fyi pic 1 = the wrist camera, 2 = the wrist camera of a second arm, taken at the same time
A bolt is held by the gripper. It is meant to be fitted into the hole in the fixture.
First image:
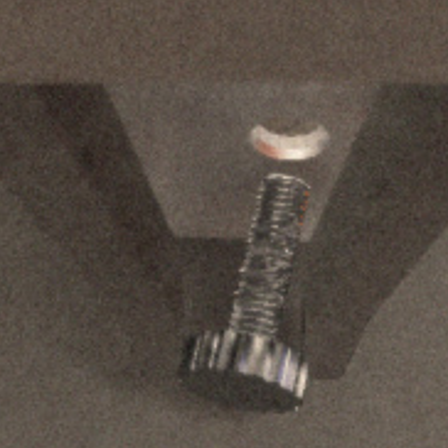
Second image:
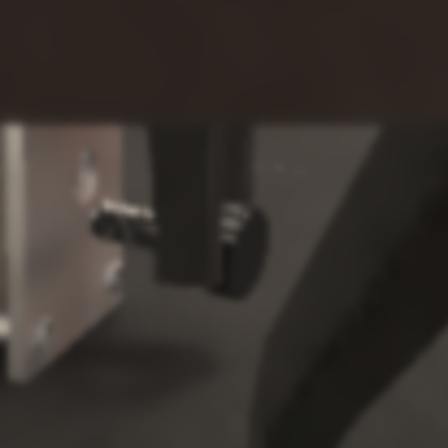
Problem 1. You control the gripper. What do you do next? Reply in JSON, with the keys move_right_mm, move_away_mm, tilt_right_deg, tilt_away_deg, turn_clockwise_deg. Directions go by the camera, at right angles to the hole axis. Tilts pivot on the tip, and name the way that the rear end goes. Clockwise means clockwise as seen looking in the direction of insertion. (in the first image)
{"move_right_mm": 0.2, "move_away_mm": -6.8, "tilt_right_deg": 9, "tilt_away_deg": -3, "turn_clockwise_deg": 0}
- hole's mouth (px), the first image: x=289, y=139
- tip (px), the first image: x=285, y=185
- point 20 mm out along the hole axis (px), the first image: x=283, y=298
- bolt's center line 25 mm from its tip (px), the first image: x=241, y=382
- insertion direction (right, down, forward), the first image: [0.05, -0.92, 0.38]
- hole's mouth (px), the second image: x=86, y=176
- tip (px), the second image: x=98, y=220
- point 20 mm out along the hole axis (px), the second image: x=209, y=187
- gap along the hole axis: 2.1 mm
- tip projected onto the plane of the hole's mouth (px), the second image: x=86, y=219
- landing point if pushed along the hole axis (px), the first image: x=286, y=169

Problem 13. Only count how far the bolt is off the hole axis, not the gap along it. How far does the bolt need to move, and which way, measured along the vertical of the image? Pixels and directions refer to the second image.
6.6 mm toward the top
